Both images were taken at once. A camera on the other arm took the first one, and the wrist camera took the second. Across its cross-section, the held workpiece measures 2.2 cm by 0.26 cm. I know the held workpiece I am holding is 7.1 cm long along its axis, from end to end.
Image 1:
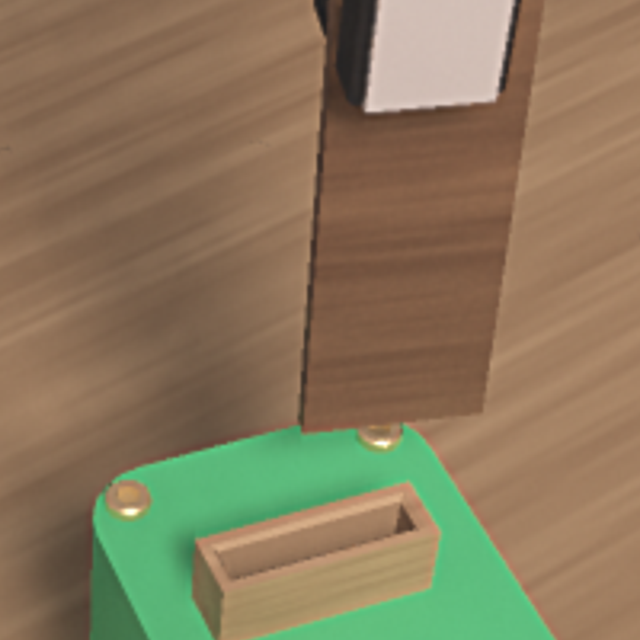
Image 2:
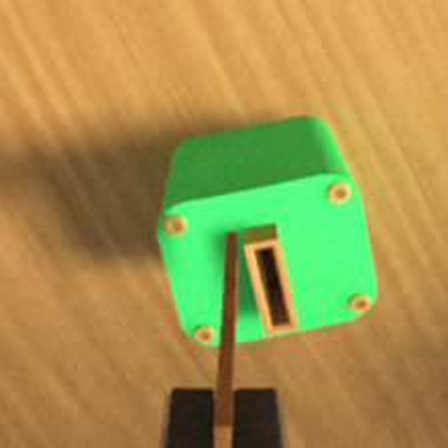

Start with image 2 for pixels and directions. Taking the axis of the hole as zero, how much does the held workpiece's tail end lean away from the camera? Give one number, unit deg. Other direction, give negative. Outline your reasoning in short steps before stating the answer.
If it were straight, the held workpiece would be seen about 28° from end-on
It's seen about 29° from end-on
Its tail end leans 29 - 28 = 1° away from the camera, so its tip points towards the camera
Answer: 1
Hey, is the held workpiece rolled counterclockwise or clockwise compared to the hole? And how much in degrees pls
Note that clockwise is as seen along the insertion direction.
Clockwise, 12°
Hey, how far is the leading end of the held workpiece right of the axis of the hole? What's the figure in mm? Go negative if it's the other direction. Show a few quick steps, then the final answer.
Tip at (231, 270), hole at (271, 289)
Gap along the axis ≈ 8.5 mm
Pushed straight in, it lands at (231, 255)
Its miss has a component of 37.6 px left
Scale that way ≈ 3.99 px/mm
Offset = 37.6 / 3.99 = 9.4 mm
Answer: -9.4
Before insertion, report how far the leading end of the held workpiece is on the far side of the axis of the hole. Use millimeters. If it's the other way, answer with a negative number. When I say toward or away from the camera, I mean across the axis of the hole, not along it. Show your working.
Image 2: tip at (231, 270), hole at (271, 289)
Image 1: tip at (389, 418), hole at (318, 536)
Let g be the gap along the axis, d the offset away from image 2's camera, and s the offset to the right in image 2
s ≈ -9.4 mm
In image 2 it looks -5.7 mm out along the axis: 0.5 g + 0.87 d + 0.04 s = -5.7
In image 1 it looks 15.2 mm out along the axis: 0.67 g - 0.28 d - 0.69 s = 15.2
Solving: g = 8.4 mm, d = -11.0 mm
Answer: -11.0
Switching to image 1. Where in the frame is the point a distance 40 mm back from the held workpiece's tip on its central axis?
(419, 152)
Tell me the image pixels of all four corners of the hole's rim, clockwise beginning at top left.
(218, 548), (400, 497), (417, 524), (233, 575)
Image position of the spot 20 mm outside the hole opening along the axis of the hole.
(333, 419)
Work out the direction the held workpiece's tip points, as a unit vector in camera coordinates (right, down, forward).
[0.04, 0.68, 0.73]
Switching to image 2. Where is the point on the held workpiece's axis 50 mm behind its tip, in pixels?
(226, 398)
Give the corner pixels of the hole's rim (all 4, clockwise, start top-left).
(253, 251), (271, 247), (289, 324), (271, 328)
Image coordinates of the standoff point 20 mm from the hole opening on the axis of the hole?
(276, 329)
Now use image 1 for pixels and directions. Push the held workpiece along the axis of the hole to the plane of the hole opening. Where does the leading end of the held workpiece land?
(382, 466)
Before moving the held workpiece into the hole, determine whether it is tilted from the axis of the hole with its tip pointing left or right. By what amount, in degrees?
Right, 2°
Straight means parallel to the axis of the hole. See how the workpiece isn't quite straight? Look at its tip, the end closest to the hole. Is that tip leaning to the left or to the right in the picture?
Right
